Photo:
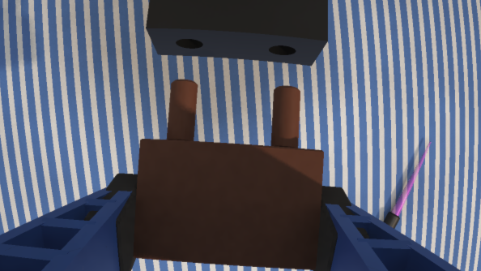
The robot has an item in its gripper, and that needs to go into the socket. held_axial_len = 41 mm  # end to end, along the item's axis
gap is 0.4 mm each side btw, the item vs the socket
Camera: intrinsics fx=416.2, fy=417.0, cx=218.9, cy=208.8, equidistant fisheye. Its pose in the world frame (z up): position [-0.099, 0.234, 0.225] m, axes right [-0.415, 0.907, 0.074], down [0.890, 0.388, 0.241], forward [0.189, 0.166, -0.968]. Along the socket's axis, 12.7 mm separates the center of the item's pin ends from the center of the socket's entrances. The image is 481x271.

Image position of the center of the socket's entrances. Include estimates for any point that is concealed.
[235, 46]

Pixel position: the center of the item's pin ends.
[235, 84]

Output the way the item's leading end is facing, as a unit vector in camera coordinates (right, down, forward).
[0.06, -1.00, -0.03]

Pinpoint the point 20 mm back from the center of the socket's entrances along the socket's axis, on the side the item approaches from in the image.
[230, 121]

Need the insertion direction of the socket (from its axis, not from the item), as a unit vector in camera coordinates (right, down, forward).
[0.07, -1.00, -0.02]

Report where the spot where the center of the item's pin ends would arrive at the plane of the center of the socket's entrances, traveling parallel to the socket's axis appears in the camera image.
[239, 35]

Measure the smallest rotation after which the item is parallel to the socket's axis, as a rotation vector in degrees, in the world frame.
[0, 0, 0]

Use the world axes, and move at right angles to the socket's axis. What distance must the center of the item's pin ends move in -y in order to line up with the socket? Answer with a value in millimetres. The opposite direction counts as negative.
-0.8

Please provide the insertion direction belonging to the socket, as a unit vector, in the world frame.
[-0.92, -0.33, -0.21]

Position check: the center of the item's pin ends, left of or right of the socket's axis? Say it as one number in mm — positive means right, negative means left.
0.6

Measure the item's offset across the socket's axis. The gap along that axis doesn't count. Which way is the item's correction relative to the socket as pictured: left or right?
Left

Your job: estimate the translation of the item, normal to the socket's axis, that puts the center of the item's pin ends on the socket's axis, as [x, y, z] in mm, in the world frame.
[1.5, 0.8, -7.8]

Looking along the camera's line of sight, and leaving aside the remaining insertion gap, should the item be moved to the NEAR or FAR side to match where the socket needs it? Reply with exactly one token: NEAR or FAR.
FAR

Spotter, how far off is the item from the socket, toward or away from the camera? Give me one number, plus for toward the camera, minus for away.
+7.9 mm
